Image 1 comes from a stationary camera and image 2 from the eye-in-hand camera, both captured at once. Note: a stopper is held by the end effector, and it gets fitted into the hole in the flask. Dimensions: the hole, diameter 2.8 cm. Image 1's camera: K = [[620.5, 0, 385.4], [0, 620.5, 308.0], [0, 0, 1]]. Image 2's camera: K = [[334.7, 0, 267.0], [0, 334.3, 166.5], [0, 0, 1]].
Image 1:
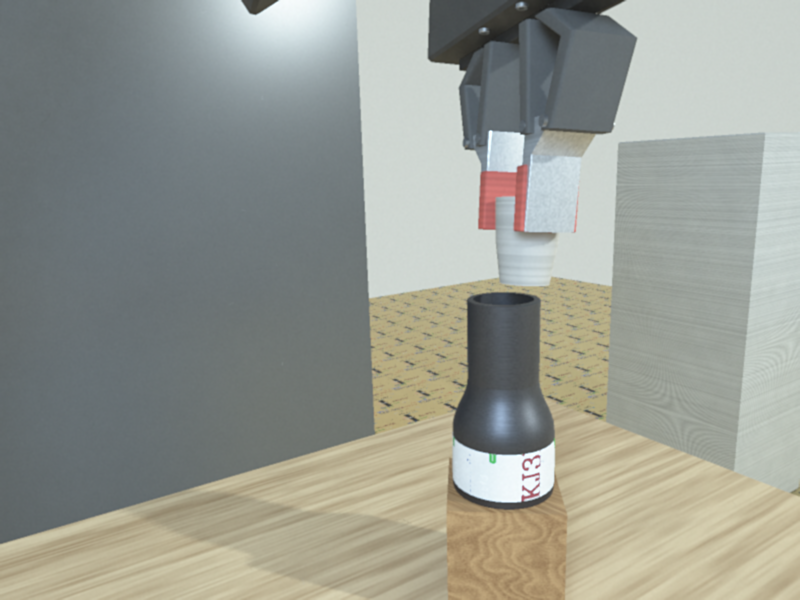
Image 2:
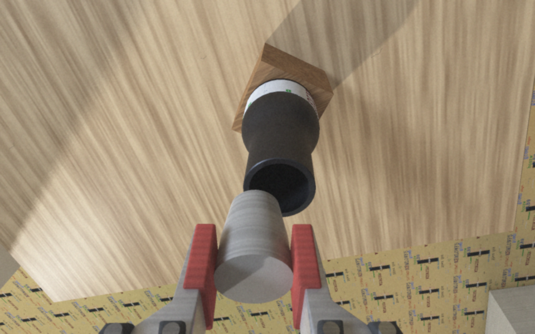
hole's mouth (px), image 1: (503, 298)
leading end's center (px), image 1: (524, 283)
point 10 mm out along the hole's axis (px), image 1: (503, 277)
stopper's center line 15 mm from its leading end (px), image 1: (526, 249)
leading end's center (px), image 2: (255, 208)
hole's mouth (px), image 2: (279, 189)
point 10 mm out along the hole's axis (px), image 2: (279, 202)
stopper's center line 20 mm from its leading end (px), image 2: (254, 242)
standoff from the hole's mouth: 8.5 mm
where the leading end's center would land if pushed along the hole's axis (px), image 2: (256, 197)
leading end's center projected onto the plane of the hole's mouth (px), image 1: (523, 302)
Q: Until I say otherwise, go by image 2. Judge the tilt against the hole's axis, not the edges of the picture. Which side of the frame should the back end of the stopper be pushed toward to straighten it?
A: Left
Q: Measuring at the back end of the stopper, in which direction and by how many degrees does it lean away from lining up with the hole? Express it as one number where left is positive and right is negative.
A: -4°
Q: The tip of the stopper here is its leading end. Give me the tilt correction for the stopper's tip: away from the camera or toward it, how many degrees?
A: Away from the camera, 5°
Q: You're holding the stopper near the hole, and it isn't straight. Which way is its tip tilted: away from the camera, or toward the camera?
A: toward
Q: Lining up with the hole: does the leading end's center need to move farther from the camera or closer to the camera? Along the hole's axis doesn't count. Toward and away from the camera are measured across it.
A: closer
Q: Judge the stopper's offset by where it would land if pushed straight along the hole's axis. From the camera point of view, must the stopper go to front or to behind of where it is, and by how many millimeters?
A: To front, 5.2 mm
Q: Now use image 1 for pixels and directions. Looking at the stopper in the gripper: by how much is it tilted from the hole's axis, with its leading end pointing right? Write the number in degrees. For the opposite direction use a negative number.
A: -3
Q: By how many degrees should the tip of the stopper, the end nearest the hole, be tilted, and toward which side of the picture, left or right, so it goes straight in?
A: 3° to the right
